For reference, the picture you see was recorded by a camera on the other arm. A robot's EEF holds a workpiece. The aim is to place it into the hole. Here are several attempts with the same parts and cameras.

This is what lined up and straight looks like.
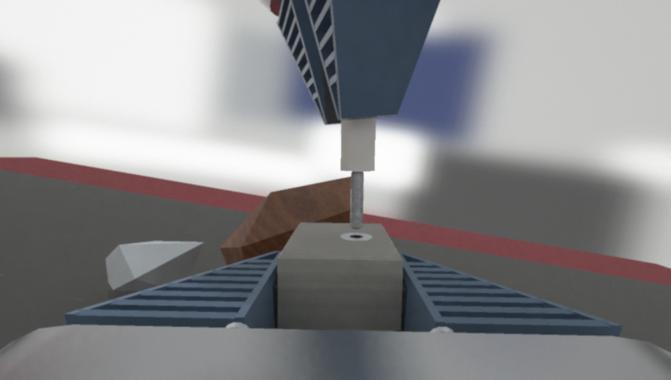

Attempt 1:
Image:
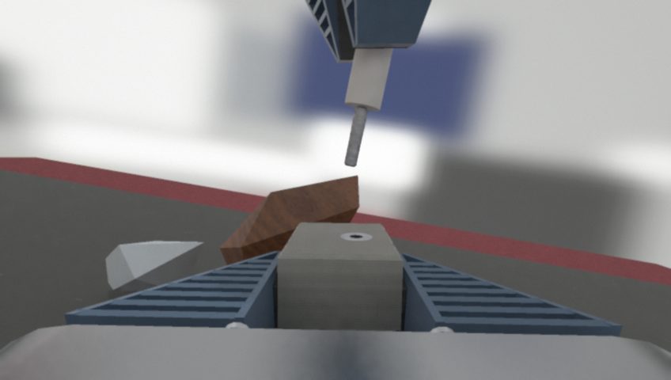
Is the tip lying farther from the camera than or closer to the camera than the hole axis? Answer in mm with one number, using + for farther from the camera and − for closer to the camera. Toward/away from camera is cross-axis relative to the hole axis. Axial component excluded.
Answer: -2
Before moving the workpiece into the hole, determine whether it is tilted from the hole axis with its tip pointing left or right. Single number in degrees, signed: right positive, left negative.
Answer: -11
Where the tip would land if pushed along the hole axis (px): (348, 237)

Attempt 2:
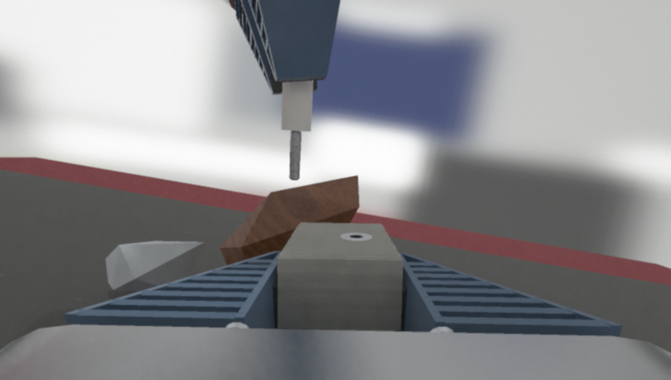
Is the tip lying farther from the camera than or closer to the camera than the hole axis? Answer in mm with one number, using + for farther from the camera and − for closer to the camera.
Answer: 21
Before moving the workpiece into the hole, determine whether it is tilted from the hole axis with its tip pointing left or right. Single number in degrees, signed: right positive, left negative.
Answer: -3
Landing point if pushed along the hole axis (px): (294, 222)
